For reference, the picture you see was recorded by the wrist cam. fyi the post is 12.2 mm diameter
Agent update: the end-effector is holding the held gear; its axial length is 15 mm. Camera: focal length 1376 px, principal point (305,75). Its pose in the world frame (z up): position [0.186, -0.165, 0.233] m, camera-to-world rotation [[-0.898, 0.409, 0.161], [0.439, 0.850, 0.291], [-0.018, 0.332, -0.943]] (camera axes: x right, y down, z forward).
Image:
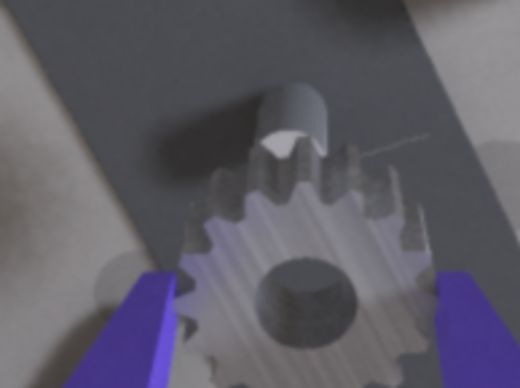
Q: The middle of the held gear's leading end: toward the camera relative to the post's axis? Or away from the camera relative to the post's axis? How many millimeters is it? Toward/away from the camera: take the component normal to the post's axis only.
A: toward, 7.7 mm
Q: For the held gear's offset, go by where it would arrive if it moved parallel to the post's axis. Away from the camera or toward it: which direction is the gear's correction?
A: Away from the camera.
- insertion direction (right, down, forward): [0.02, -0.33, 0.94]
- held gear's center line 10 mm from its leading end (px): (305,286)
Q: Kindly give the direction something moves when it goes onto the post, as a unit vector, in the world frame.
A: [0.00, 0.00, -1.00]
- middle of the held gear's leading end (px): (305,249)
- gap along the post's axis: 45.5 mm
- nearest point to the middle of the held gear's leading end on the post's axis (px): (278,300)
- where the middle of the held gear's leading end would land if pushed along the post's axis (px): (310,122)
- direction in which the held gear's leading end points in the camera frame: [0.00, -0.33, 0.94]
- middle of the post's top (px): (289,164)
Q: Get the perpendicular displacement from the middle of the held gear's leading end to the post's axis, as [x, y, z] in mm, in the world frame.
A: [6.5, 5.2, 0.0]
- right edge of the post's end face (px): (326,167)
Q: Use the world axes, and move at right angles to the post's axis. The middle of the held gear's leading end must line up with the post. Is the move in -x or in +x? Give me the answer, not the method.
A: +x
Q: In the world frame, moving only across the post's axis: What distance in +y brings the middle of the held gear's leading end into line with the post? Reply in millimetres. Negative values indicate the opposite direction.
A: 5.2
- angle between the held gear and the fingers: 0°
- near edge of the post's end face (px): (290,130)
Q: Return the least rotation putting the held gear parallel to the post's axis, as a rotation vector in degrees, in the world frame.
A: [1, 1, 0]
